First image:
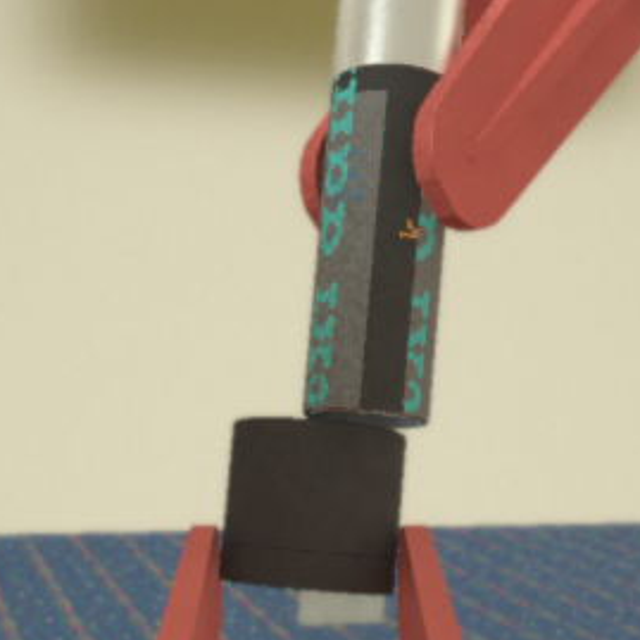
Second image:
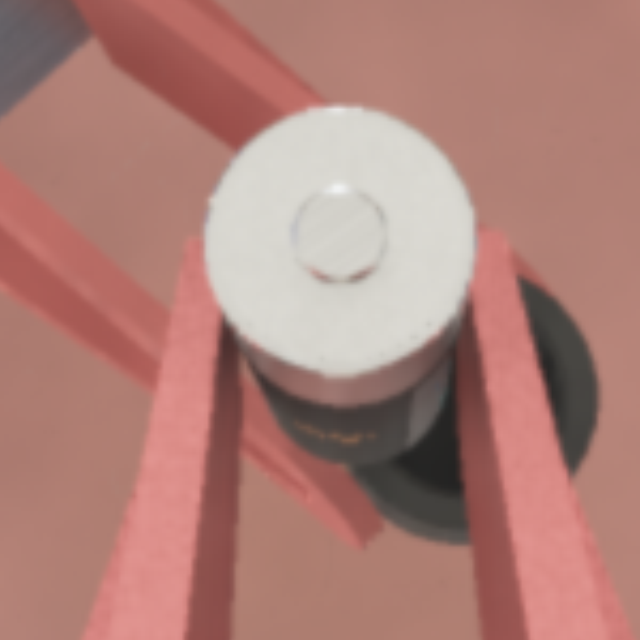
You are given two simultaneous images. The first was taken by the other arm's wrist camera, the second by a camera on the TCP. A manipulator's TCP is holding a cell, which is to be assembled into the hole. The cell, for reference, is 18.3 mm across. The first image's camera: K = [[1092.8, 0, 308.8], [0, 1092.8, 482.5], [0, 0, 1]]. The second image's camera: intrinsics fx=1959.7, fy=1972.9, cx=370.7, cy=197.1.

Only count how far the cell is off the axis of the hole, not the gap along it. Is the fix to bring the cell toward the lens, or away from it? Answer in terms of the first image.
Away from the lens, 9.2 mm.

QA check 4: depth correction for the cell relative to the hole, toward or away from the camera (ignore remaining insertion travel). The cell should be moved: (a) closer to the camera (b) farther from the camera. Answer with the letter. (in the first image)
b

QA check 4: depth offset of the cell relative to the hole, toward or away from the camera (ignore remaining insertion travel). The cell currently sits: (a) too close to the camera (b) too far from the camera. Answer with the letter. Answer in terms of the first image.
a

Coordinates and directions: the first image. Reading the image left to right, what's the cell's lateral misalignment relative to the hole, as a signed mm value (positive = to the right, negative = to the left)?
+6.5 mm

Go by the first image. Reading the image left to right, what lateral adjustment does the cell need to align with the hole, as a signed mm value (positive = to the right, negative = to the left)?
-6.5 mm
